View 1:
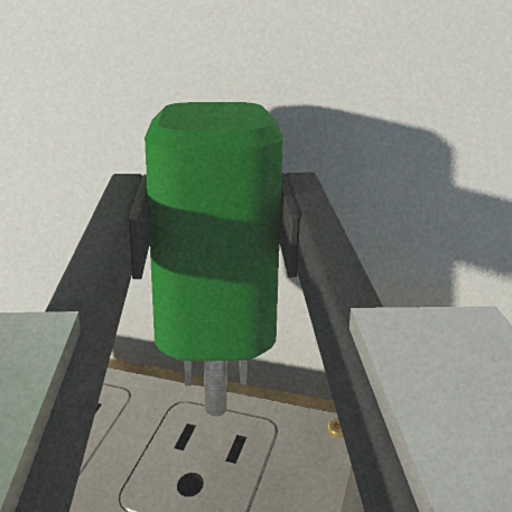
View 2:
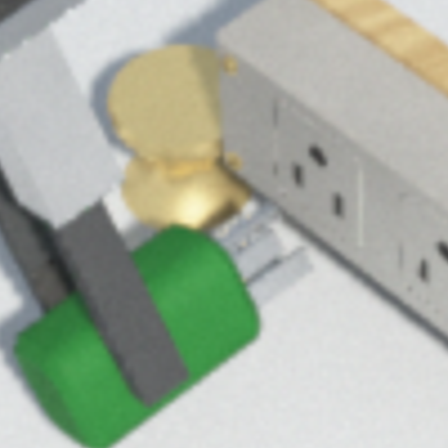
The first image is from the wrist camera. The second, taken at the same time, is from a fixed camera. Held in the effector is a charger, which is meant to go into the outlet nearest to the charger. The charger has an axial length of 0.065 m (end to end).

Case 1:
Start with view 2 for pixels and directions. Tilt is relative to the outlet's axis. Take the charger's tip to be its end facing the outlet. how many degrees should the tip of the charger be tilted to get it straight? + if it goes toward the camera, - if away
-9°
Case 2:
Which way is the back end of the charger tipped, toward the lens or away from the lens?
Away from the lens
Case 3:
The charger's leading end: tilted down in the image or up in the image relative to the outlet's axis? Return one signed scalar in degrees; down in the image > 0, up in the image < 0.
0
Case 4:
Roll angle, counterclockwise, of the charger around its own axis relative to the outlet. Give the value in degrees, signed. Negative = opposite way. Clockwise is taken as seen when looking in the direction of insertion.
23
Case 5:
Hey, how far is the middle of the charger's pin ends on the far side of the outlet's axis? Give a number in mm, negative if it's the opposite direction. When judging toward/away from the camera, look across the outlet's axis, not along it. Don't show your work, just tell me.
9.2
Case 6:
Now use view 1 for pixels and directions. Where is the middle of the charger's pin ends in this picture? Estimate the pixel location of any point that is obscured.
[215, 392]
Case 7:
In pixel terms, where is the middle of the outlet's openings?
[201, 461]
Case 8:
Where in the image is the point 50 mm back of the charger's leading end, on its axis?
[214, 185]
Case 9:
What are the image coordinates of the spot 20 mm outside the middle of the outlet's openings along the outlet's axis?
[187, 393]
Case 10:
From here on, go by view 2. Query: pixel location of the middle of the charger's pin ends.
[284, 229]
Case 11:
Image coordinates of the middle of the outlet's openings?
[317, 174]
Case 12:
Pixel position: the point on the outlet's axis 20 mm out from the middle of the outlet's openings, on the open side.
[250, 222]
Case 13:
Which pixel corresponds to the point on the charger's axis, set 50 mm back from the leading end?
[104, 361]
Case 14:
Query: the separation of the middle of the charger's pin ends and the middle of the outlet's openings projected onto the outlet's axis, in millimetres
9.8 mm
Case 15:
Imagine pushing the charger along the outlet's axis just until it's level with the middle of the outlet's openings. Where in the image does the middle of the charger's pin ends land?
[317, 206]
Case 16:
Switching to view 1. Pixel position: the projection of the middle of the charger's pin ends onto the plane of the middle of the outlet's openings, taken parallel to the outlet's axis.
[221, 423]
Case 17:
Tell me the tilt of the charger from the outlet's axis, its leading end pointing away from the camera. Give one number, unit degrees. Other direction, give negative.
-4
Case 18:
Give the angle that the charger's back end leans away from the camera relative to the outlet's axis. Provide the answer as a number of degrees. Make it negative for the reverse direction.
4
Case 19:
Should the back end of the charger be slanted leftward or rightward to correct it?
It should be slanted leftward.
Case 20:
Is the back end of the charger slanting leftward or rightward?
It slants rightward.
